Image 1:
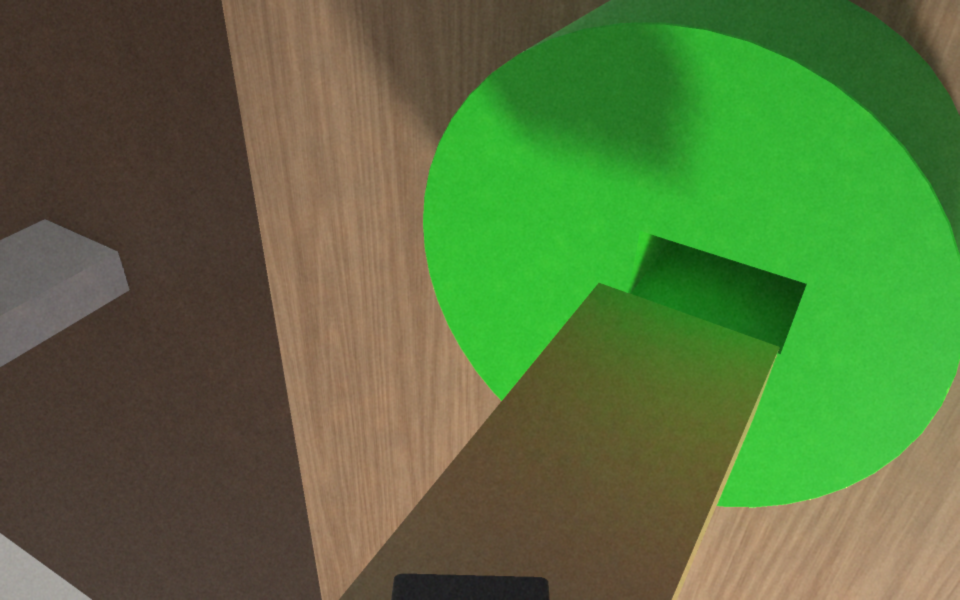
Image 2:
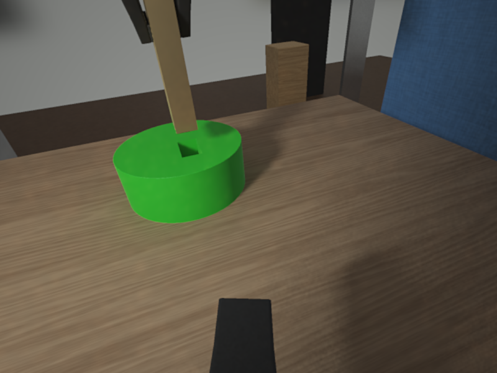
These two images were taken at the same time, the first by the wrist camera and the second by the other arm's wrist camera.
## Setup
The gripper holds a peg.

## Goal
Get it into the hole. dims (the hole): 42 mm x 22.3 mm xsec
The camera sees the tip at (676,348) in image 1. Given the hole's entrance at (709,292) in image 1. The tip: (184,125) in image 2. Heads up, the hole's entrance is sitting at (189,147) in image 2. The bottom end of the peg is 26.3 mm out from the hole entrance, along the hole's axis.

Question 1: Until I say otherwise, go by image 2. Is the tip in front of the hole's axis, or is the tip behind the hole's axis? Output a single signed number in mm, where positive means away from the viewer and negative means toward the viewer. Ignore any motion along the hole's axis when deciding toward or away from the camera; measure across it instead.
0.1

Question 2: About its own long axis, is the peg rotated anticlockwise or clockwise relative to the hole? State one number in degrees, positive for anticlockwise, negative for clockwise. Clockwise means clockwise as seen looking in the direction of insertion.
0

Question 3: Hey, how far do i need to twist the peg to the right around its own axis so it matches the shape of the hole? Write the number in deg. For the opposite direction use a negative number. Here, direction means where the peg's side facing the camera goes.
0

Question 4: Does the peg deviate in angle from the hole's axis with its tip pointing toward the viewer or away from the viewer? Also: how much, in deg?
0 deg

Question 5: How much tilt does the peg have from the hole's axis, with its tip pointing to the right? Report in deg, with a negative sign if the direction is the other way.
0

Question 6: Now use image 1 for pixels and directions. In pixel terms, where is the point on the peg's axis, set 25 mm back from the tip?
(637,414)

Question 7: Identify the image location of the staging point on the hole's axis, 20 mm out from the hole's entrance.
(685,334)

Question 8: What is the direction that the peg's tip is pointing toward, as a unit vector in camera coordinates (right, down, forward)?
[0.51, -0.51, 0.69]

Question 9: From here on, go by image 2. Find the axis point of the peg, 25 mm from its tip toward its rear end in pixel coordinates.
(179,102)

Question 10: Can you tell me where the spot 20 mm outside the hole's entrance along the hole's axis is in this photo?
(185,131)

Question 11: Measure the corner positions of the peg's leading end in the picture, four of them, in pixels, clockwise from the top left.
(173,121), (190,117), (197,130), (177,134)

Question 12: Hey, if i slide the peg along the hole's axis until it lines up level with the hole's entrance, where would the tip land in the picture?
(189,147)

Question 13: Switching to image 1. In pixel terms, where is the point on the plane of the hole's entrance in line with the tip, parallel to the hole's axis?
(709,291)
